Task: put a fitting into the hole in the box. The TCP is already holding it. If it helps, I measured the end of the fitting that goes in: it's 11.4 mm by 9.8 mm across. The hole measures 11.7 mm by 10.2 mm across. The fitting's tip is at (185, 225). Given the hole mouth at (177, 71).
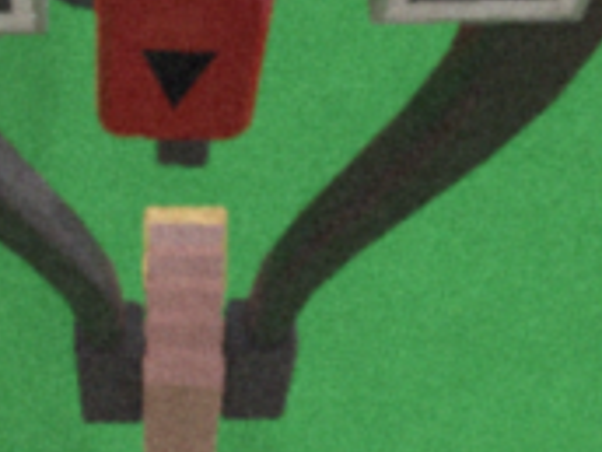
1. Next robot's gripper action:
Tilt the fitting's rear end 4 degrees to the right, pivoting on its leading end. Turn it 4 degrees clockwise, as seen from its rear end. Move the fitting 0.0106 m toward the viewer. Then guide it straight in.
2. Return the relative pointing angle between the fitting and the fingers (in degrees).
85 degrees
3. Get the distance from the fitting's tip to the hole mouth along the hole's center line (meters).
0.0192 m
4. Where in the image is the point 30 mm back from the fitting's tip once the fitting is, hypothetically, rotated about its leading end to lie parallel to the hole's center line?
(195, 389)
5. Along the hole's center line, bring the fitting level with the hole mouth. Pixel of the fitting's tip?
(179, 133)
